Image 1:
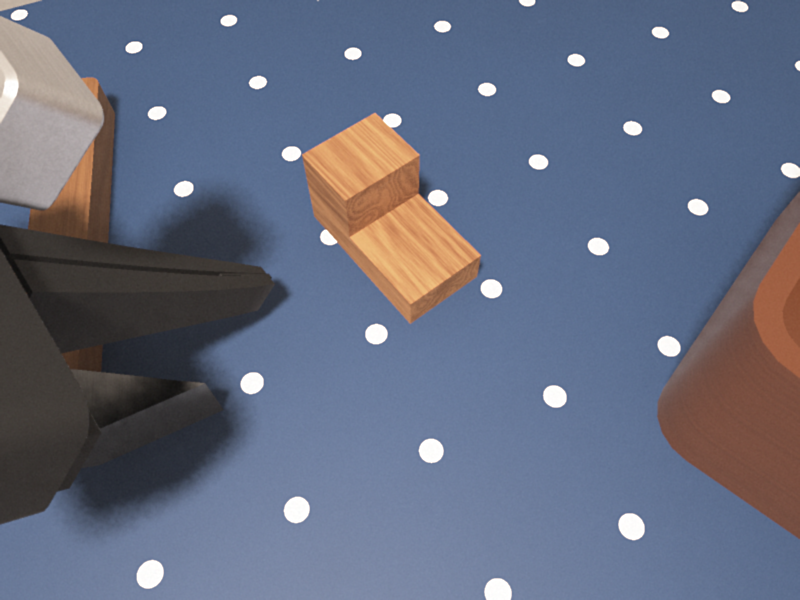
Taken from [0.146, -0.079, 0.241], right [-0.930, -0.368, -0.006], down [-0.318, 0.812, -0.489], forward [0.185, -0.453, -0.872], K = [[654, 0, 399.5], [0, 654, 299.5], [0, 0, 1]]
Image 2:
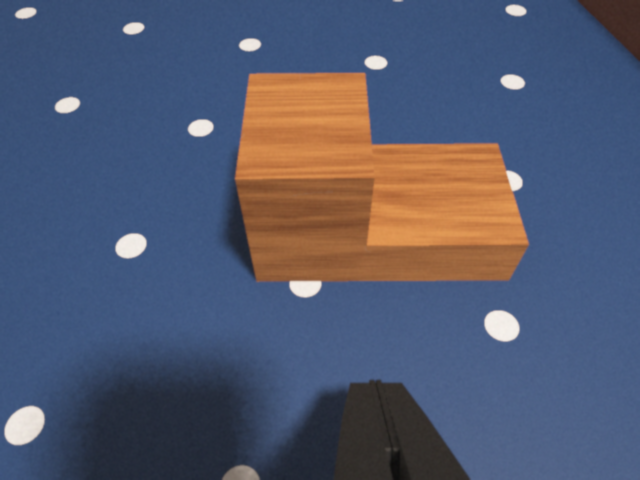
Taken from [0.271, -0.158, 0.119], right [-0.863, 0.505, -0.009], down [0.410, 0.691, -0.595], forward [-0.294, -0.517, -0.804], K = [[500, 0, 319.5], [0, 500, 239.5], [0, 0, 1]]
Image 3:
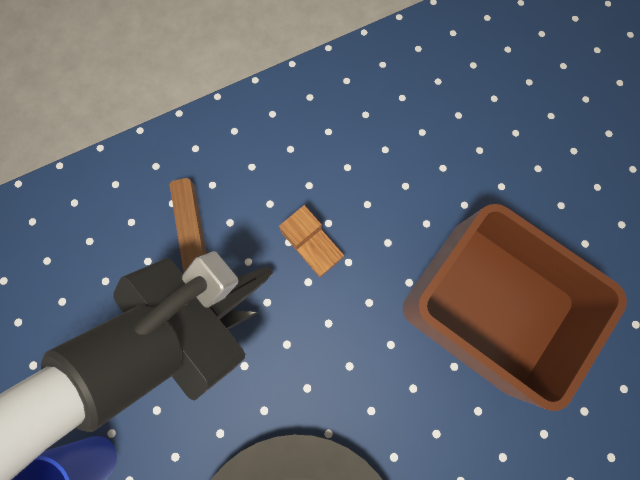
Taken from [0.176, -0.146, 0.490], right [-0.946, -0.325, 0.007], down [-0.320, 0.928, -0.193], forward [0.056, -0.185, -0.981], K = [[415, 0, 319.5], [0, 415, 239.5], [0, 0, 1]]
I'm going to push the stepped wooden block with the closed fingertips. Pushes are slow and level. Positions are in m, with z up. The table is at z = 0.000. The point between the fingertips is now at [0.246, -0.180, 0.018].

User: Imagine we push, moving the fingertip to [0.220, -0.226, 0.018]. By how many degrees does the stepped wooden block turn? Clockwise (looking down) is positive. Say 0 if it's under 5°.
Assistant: 0

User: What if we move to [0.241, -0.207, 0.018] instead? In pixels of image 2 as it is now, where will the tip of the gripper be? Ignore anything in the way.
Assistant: [328, 297]

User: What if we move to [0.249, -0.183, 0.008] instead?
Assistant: [354, 424]

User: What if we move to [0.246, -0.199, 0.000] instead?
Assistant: [327, 370]

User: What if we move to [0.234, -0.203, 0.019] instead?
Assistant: [363, 296]
